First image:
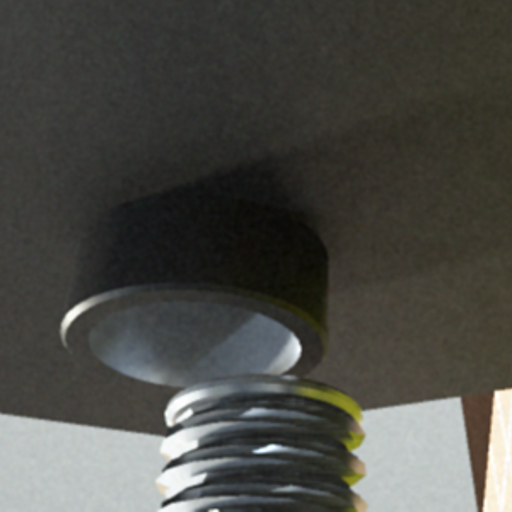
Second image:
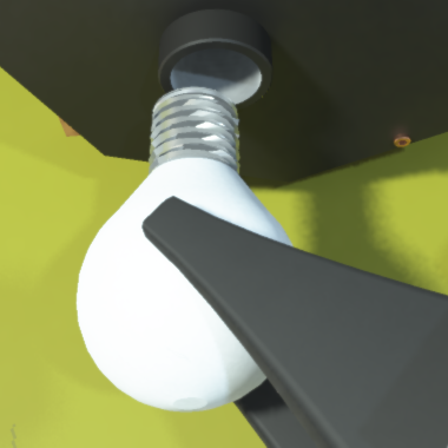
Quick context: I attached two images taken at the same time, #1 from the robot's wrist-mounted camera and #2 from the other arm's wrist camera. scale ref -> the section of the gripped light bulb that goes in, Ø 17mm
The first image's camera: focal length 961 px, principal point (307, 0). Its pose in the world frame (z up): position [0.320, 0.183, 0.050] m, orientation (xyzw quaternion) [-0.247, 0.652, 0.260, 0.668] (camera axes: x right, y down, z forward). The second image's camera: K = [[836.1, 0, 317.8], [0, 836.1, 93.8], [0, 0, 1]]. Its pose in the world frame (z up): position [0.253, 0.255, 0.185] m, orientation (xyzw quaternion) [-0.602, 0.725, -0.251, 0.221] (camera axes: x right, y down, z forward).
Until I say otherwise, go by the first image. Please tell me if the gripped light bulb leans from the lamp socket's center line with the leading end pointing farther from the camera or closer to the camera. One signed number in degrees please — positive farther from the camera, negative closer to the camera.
-0.5
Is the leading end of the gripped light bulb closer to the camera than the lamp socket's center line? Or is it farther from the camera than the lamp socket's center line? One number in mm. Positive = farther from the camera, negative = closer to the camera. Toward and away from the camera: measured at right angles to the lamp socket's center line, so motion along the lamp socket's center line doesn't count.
4.0
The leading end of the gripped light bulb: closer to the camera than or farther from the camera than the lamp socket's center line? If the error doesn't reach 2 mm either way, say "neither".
farther
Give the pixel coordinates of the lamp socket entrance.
(195, 348)
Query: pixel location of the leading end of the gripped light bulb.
(265, 408)
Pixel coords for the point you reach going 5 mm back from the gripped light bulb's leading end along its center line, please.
(262, 472)
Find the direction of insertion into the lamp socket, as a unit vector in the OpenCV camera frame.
[0.01, -0.74, 0.68]
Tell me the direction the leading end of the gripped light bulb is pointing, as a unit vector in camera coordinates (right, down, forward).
[0.02, -0.74, 0.67]
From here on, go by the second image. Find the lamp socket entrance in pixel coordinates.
(216, 79)
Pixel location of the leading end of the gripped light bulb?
(195, 112)
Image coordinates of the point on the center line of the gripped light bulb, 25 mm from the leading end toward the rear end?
(193, 222)
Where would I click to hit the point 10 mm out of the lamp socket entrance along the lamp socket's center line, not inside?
(216, 119)
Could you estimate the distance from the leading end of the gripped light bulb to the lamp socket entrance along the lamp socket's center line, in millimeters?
3.2
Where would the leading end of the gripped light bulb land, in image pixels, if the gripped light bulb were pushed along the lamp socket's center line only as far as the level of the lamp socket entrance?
(195, 99)
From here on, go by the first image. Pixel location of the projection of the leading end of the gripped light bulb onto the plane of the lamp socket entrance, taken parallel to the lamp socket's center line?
(266, 370)
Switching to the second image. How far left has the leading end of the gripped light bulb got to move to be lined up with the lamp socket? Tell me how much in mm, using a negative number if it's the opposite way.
-4.0
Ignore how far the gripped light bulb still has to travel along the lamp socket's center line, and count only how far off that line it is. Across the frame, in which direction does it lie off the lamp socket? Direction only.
left
